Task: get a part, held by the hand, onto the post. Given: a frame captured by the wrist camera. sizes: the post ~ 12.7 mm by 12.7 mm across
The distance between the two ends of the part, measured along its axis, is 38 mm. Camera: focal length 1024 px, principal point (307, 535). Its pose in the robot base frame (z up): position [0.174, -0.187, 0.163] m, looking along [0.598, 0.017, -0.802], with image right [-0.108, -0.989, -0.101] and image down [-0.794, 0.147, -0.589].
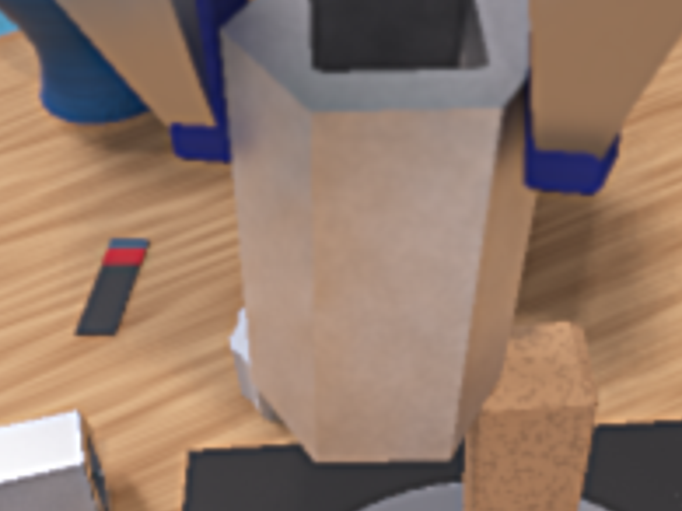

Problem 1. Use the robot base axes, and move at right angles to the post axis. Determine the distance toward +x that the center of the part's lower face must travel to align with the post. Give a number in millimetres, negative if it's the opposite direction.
1.6
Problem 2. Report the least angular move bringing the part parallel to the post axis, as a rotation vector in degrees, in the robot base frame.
[-5, 1, 0]
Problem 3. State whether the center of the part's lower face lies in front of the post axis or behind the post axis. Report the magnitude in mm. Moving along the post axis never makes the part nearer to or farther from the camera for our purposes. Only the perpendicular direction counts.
In front, 5.1 mm
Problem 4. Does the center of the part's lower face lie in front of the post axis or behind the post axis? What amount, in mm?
In front, 5.1 mm
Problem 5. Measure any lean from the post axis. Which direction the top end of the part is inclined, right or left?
It is inclined to the right.
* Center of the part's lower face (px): (376, 379)
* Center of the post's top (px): (532, 353)
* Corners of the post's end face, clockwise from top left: (479, 324), (574, 317), (589, 385), (488, 392)
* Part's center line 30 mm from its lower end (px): (389, 123)
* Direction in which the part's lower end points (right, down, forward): [0.02, 0.59, 0.81]
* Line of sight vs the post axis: 46°
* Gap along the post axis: 1.2 mm
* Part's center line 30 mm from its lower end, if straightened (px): (359, 123)
